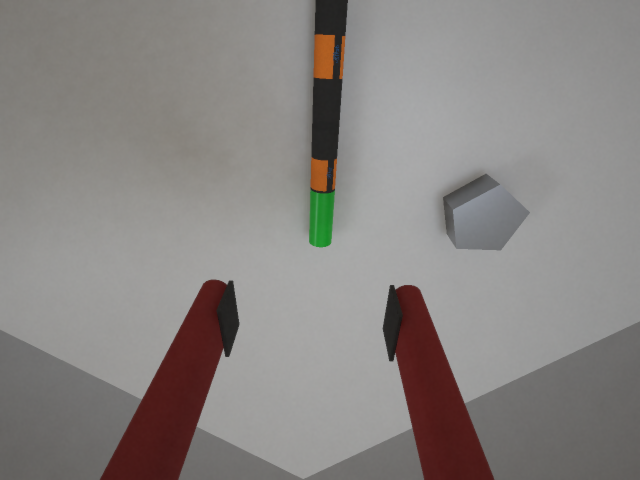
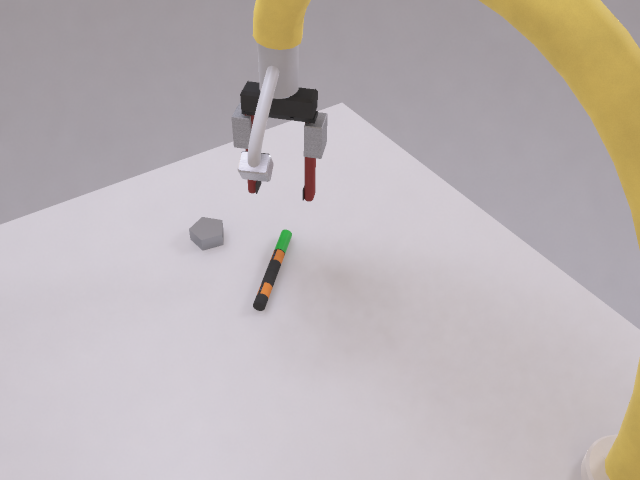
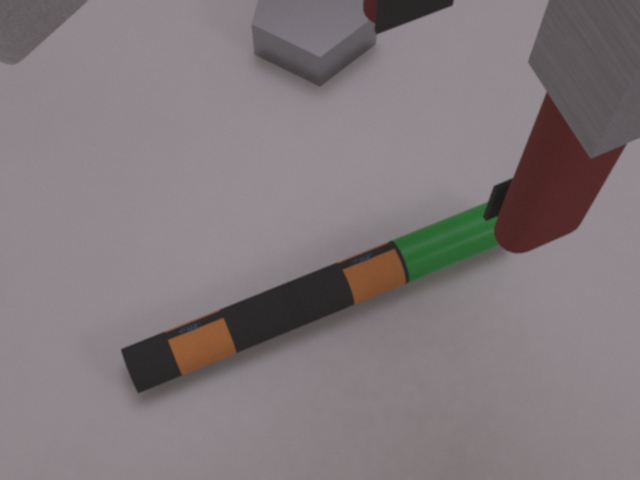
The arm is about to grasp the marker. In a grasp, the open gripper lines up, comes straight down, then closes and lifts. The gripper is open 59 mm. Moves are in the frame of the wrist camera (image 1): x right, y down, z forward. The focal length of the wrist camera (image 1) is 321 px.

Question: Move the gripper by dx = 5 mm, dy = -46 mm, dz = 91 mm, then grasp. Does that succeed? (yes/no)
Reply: yes
